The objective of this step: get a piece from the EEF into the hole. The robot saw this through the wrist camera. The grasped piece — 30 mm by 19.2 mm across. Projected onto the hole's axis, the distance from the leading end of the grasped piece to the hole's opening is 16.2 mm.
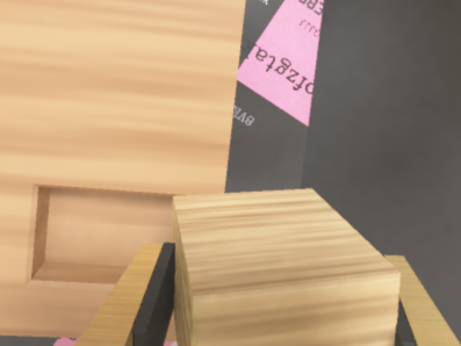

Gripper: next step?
Tilt the piece's back end 9.3° left, pivoting on its leading end. Twist it 4.0° clockwise, as seen from its back end. Move the piece 29.8 mm left and 14.2 mm farther from the camera. Then guide it straight in.
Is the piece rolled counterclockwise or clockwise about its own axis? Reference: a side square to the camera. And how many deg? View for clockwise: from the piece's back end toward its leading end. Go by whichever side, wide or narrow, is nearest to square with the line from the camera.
27.2° clockwise
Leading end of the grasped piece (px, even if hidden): (242, 234)
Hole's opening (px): (106, 240)
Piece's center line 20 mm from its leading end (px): (268, 287)
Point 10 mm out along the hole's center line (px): (95, 261)
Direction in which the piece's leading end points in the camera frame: [-0.26, -0.09, 0.96]
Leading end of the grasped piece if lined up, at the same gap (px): (88, 276)
